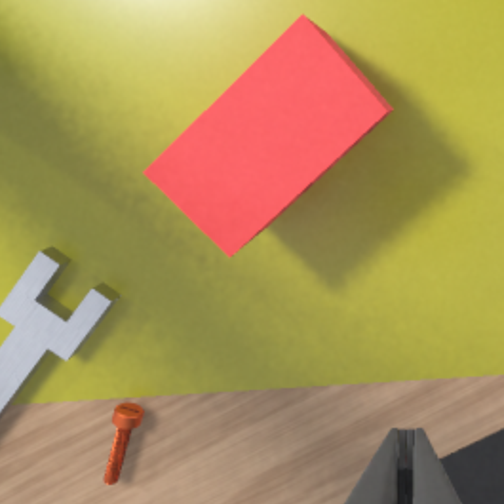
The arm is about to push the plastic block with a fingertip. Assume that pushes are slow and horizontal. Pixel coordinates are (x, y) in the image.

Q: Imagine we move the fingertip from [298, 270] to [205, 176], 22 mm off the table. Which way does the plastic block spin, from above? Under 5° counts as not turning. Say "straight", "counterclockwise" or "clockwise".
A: clockwise
